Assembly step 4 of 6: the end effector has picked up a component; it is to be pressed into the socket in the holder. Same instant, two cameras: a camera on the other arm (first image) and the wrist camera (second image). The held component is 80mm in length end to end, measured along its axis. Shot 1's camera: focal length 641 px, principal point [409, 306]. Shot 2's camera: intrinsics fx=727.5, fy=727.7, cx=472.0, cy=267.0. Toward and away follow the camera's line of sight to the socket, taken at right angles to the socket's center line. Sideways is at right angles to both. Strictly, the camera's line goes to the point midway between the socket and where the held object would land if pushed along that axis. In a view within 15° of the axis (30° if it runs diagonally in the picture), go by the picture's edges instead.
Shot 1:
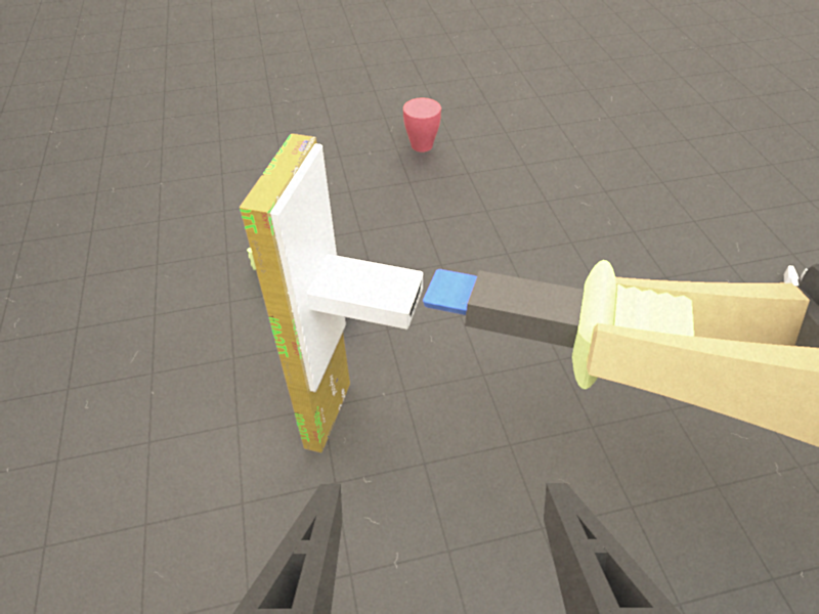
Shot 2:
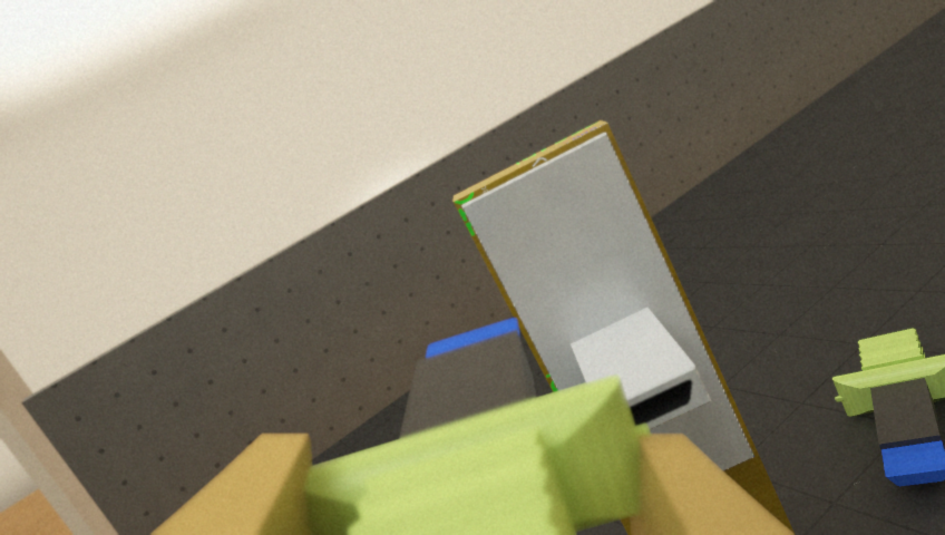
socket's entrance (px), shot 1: [415, 300]
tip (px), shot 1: [430, 289]
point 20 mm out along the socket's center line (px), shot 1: [464, 309]
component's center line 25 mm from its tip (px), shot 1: [505, 304]
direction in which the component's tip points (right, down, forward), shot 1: [-0.96, -0.19, 0.21]
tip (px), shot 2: [475, 340]
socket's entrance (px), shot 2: [655, 406]
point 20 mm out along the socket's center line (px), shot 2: [682, 453]
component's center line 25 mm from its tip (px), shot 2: [474, 394]
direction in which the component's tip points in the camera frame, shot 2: [0.01, -0.25, 0.97]
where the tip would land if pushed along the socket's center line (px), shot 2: [474, 320]
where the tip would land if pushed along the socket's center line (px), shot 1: [394, 282]
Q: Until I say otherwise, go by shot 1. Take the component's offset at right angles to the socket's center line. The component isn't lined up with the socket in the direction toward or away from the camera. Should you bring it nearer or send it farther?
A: Farther
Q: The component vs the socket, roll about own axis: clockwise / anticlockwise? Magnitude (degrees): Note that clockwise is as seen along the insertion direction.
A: 9° clockwise
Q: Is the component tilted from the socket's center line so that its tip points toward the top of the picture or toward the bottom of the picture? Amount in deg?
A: 0°
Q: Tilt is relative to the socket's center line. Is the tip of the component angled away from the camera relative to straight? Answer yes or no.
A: yes
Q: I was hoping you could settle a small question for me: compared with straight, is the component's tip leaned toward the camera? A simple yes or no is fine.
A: No
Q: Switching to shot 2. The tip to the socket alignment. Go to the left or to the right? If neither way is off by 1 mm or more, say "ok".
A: right
